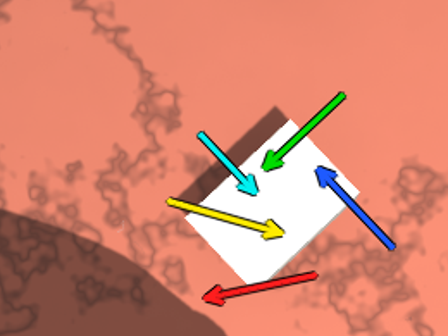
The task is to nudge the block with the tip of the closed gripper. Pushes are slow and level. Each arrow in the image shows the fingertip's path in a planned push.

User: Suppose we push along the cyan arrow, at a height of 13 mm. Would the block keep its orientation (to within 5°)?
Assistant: Yes.
